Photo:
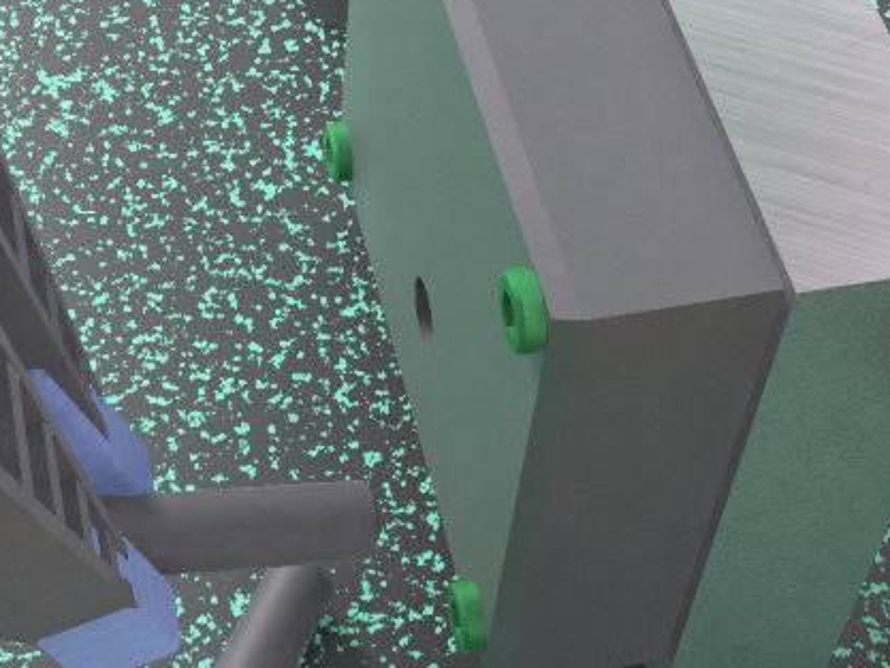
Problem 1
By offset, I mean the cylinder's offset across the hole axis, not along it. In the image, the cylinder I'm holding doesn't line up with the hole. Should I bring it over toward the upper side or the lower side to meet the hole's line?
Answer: upper
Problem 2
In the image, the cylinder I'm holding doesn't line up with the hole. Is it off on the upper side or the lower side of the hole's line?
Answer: lower
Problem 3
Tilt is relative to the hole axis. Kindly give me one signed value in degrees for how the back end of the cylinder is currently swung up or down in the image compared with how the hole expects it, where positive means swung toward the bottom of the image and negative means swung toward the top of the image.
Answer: -6°
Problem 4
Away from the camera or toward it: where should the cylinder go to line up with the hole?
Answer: Away from it
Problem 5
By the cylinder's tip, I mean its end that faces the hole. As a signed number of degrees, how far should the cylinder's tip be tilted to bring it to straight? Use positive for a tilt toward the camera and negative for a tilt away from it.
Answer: +10°
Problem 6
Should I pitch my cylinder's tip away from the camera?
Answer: No.
